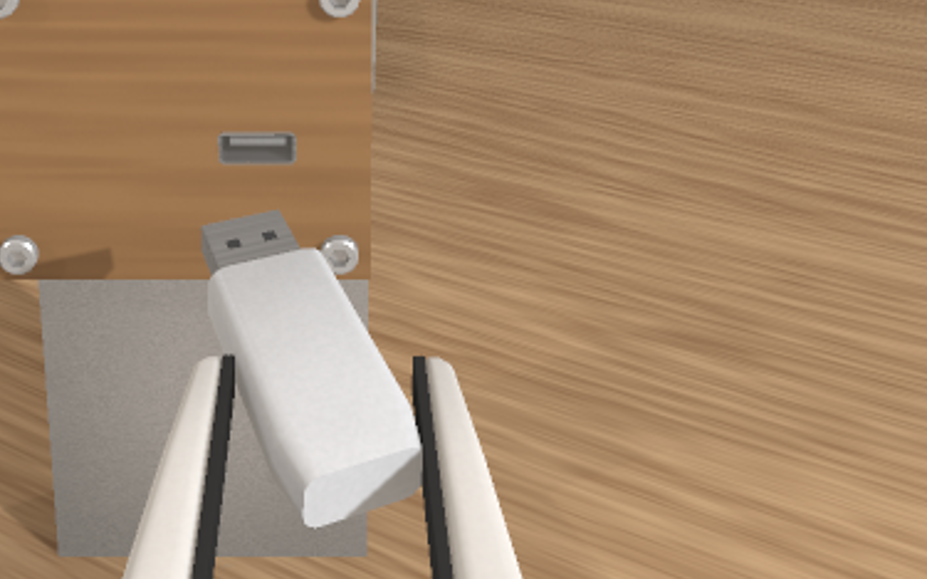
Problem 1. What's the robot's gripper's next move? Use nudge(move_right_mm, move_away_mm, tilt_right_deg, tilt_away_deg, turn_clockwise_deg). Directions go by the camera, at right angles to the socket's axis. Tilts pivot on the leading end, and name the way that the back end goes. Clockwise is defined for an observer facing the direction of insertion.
nudge(0.8, -0.1, -22, -2, 0)
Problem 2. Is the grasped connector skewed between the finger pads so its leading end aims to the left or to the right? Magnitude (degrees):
Left, 21 degrees
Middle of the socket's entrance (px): [257, 148]
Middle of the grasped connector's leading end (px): [240, 229]
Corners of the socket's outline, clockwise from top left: [220, 135], [293, 135], [293, 161], [221, 161]
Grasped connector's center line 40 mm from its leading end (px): [342, 440]
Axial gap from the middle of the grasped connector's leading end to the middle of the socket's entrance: 0.0254 m
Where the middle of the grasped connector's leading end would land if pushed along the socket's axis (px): [252, 148]
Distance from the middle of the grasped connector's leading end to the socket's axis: 0.0008 m
